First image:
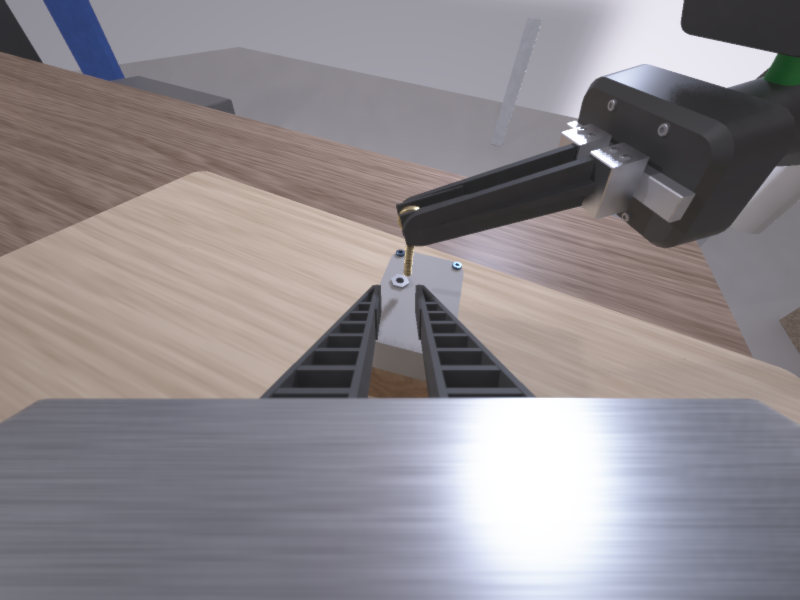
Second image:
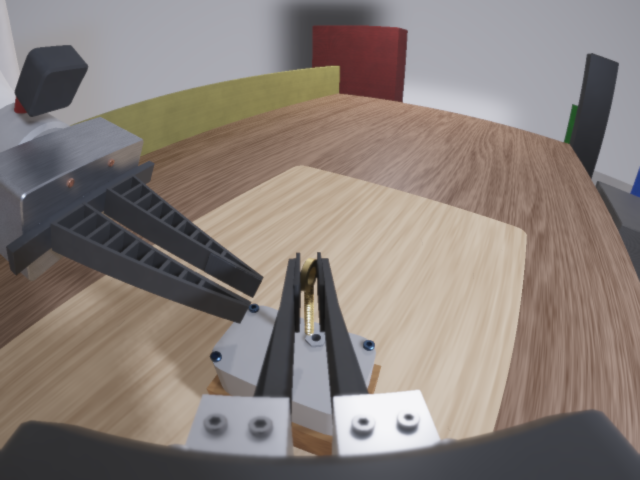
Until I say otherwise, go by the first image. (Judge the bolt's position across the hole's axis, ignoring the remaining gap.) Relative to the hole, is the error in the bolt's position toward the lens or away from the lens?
Toward the lens
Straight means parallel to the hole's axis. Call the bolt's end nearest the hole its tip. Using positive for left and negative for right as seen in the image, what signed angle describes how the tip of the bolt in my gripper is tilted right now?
-2°
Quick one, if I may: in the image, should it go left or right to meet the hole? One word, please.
left
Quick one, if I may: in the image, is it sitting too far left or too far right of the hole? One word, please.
right
